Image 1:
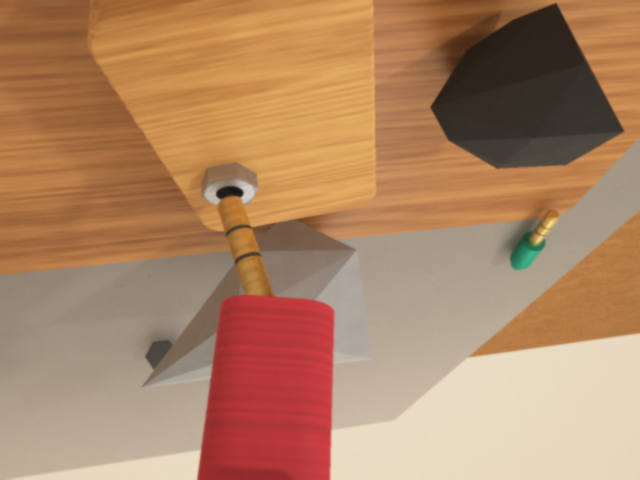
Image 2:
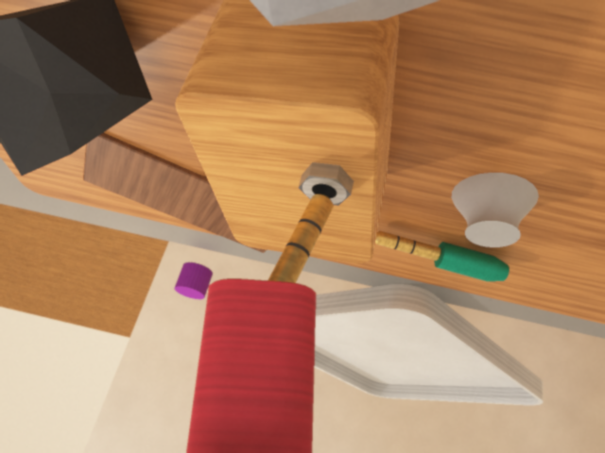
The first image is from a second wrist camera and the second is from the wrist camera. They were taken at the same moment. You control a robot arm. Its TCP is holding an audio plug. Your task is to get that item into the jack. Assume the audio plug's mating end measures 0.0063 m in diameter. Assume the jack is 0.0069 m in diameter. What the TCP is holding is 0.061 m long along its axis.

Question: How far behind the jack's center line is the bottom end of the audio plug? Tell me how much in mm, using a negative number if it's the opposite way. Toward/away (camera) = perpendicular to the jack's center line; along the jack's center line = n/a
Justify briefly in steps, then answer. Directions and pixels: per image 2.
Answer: Image 2: leading end at (323, 199), jack at (324, 191)
Image 1: leading end at (228, 200), jack at (229, 193)
Let g be the gap along the axis, d the offset away from image 2's camera, and s the offset to the right in image 2
s ≈ 0.4 mm
In image 2 it looks 2.2 mm out along the axis: 0.84 g + 0.55 d = 2.2
In image 1 it looks 1.7 mm out along the axis: 0.84 g - 0.54 d + 0.01 s = 1.7
Solving: g = 2.3 mm, d = 0.5 mm
So: +0.5

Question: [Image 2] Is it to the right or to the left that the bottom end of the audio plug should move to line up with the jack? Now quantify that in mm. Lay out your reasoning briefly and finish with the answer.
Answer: Leading end at (323, 199), jack at (324, 191)
Gap along the axis ≈ 2.3 mm
Pushed straight in, it lands at (325, 192)
Its miss has a component of 1.6 px to the right
Scale that way ≈ 3.76 px/mm
Offset = 1.6 / 3.76 = 0.4 mm
So: 0.4 mm left

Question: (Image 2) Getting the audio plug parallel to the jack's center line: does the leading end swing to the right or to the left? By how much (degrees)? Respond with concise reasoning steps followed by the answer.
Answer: Leading end at (323, 199)
20 mm back along its center line: (292, 261)
If it were straight, that would be at (307, 266)
The difference has a component of 16.3 px to the left
At about 4.08 px/mm, that's 16.3 / 4.08 = 4.0 mm
Its tail end leans asin(4.0 / 20) = 12° that way, so its leading end points to the right
So: 12 degrees left
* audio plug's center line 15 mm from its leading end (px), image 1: (245, 253)
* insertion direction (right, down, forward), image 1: [-0.15, -0.88, 0.45]
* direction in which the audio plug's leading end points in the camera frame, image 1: [-0.34, -0.85, 0.40]
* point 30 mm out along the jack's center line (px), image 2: (299, 294)
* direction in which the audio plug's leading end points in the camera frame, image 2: [0.41, -0.78, 0.47]
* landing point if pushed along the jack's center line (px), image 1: (228, 192)

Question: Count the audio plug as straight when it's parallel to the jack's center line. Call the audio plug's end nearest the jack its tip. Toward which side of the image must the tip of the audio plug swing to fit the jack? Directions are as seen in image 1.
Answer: Right

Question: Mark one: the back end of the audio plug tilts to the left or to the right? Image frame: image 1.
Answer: right
